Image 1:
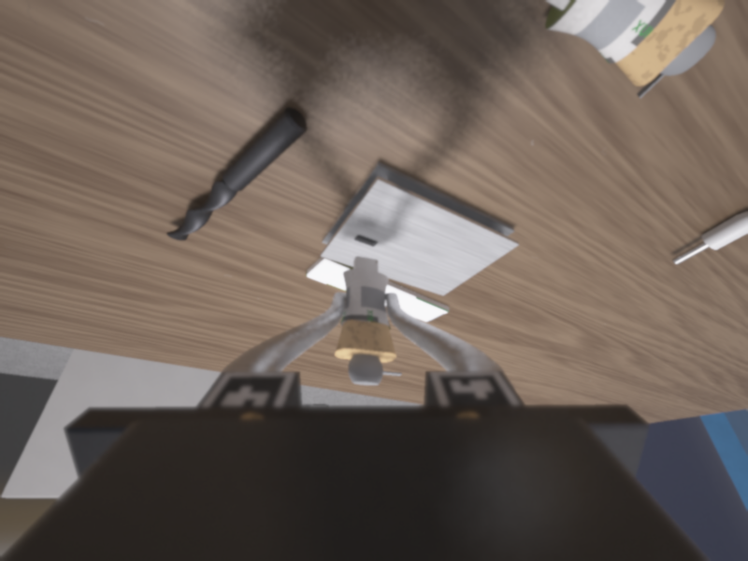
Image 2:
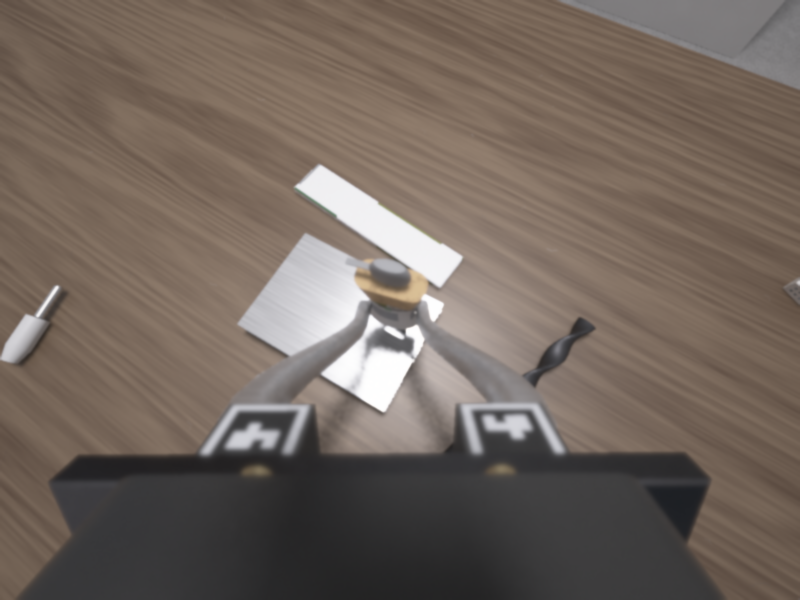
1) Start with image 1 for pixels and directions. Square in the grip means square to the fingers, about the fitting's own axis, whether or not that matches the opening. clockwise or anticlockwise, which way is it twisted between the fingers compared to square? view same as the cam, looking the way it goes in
clockwise
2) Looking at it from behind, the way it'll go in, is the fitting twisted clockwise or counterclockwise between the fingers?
clockwise
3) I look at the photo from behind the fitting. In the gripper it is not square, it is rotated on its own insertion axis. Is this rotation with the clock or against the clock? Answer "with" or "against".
with
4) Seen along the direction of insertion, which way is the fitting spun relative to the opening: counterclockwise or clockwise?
It's spun counterclockwise.
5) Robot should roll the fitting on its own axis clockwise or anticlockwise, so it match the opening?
clockwise
